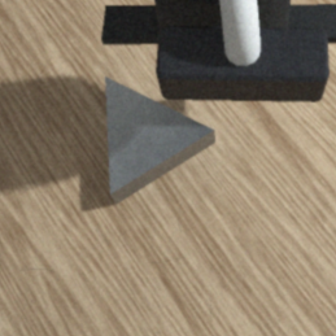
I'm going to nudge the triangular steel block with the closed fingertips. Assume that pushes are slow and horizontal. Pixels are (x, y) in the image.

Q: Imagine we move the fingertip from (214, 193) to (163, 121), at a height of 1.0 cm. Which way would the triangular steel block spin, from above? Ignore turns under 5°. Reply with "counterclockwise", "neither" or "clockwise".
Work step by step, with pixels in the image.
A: In the image, it goes mostly up.
The center of mass is at (145, 137).
The push's line passes right of the center of mass.
Pushing up, right of the center of mass, turns it counterclockwise.
Answer: counterclockwise
